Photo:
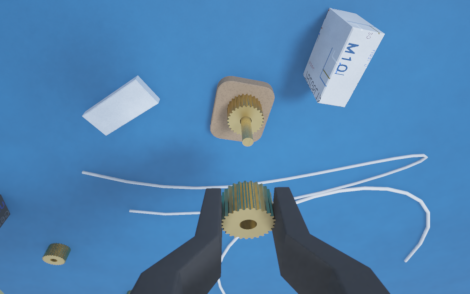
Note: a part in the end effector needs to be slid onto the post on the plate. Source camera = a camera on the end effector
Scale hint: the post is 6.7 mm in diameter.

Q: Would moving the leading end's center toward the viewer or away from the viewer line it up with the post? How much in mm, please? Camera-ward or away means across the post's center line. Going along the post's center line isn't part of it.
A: 1 mm toward
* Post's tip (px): (247, 142)
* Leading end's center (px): (246, 197)
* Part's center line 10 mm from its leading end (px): (247, 214)
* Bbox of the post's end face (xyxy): [242, 137, 253, 146]
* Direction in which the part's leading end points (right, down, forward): [-0.03, -0.65, 0.76]
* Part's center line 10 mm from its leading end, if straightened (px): (247, 214)
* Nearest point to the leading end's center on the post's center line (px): (253, 195)
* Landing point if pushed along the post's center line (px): (242, 143)
